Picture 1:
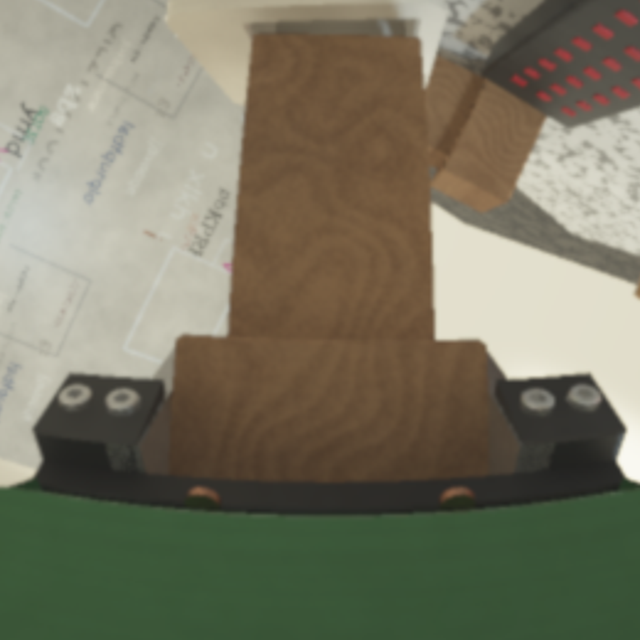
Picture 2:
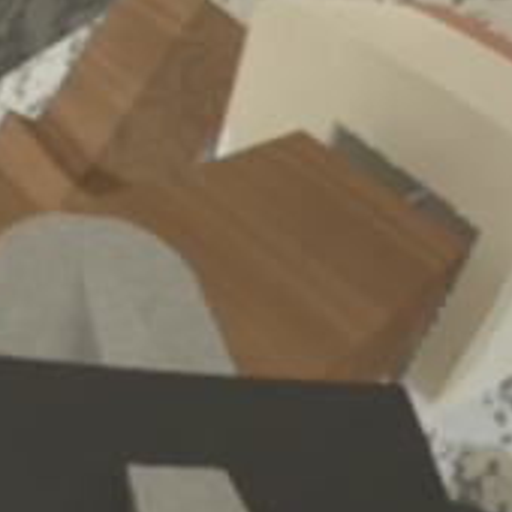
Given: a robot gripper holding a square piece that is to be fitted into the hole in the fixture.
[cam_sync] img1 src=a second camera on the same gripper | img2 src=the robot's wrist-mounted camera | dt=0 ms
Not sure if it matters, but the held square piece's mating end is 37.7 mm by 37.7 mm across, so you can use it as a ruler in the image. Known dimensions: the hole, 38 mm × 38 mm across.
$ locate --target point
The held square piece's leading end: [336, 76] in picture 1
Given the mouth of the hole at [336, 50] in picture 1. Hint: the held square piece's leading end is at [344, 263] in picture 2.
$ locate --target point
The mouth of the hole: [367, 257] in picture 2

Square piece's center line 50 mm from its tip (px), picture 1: [332, 273]
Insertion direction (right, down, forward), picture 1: [0.00, -0.99, 0.10]
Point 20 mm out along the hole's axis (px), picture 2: [295, 274]
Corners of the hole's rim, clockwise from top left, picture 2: [336, 124], [477, 232], [391, 390], [281, 275]
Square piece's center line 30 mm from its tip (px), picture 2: [254, 321]
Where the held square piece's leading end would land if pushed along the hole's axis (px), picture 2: [368, 257]
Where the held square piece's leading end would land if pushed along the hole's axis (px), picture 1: [336, 50]

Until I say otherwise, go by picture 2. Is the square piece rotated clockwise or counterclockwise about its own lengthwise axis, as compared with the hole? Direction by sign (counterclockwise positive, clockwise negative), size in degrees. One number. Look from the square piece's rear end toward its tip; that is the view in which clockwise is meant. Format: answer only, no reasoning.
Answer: -4

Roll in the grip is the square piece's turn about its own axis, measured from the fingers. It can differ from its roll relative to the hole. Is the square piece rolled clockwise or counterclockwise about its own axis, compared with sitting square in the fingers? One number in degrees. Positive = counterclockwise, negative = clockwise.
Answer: 0

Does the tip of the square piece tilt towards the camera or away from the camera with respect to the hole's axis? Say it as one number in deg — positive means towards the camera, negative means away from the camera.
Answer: -11

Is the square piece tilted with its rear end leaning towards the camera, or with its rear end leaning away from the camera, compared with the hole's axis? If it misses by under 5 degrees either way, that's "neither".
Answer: Towards

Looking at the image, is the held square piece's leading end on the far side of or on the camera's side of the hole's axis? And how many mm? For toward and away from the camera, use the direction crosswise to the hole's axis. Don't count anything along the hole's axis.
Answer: Camera's side, 0.1 mm

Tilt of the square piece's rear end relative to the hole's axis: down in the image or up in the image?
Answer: Down

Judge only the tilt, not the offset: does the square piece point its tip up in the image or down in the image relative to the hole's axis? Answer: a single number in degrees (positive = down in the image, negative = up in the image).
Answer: -11

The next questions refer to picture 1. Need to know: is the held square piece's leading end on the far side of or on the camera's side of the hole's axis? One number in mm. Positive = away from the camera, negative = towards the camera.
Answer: -0.2
